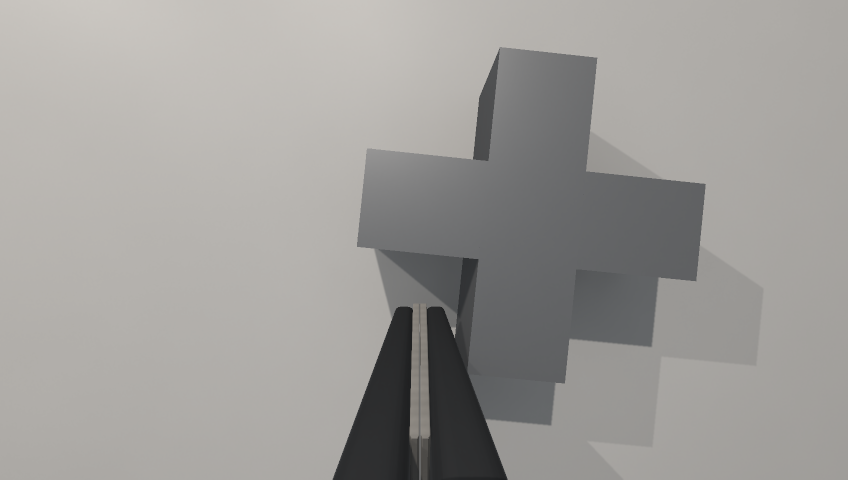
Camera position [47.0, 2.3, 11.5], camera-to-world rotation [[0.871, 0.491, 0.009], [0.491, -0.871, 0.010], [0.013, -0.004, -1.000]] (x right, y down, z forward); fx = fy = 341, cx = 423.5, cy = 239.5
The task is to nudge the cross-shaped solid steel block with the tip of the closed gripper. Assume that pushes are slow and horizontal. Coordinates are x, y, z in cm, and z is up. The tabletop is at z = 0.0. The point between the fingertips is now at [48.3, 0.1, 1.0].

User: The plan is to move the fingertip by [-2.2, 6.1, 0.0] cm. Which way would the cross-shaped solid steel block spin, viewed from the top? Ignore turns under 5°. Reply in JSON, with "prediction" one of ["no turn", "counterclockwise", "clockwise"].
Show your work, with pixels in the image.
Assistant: The push goes from [419, 323] to [456, 116].
In the image, it goes mostly up.
The center of mass is at [515, 219]. Projected to the push's height, it's at [510, 220].
The push's line passes left of the center of mass.
Pushing up, left of the center of mass, turns it clockwise.
Answer: {"prediction": "clockwise"}
